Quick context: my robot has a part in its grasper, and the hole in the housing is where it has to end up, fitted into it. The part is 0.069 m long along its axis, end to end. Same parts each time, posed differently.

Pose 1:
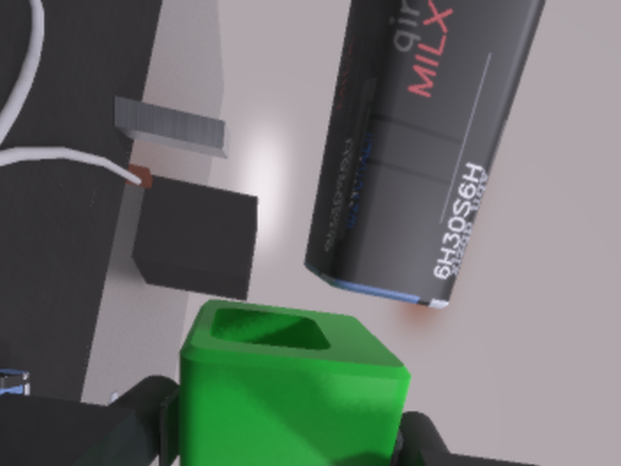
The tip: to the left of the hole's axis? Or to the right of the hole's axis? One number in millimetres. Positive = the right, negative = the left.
17
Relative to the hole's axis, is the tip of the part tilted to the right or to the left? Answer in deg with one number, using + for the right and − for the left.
-3
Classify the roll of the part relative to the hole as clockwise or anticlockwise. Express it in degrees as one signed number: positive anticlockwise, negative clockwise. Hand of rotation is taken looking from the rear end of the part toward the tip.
3
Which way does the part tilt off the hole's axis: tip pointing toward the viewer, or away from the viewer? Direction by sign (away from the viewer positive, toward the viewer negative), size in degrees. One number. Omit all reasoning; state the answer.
-1
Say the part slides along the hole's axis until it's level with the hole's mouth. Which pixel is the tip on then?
(356, 349)

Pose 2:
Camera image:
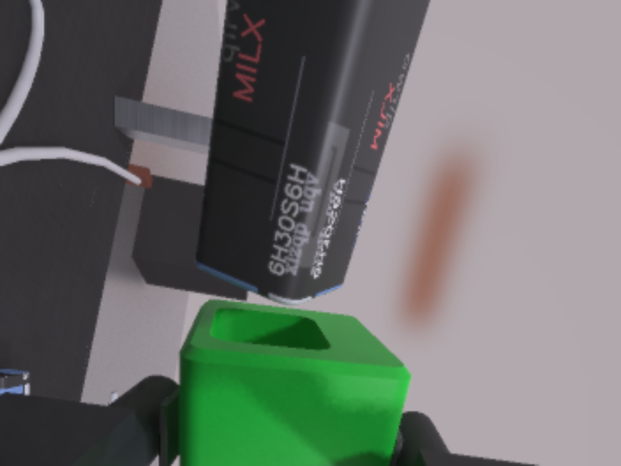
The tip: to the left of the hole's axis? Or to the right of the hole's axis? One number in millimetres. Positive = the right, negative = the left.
0
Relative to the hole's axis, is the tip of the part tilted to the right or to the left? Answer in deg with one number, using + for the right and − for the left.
-7
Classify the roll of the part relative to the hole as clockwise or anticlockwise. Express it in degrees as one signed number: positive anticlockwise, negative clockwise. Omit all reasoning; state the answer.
-31
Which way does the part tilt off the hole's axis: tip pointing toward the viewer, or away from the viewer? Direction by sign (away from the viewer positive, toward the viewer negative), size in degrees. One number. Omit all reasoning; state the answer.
8
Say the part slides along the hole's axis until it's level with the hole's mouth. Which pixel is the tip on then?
(270, 328)

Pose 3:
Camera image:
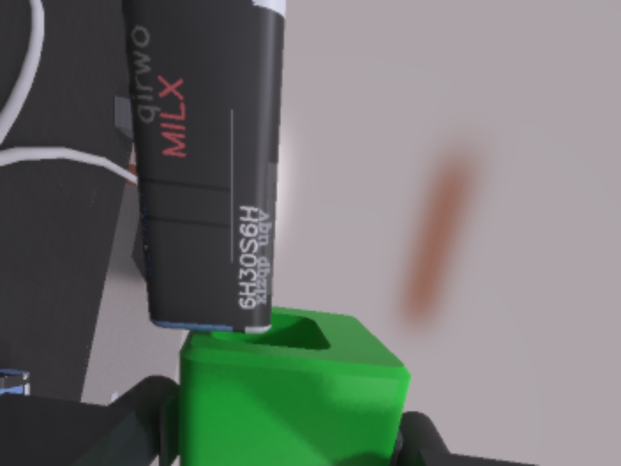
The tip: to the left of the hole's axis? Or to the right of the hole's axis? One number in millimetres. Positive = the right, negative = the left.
-10
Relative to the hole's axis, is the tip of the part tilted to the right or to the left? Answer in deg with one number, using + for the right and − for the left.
3
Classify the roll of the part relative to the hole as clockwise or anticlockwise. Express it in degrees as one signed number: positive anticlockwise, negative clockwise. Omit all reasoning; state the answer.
-1
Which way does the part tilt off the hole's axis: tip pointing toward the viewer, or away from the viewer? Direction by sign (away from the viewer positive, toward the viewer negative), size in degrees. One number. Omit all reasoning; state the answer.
2
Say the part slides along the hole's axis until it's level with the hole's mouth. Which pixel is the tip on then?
(216, 322)
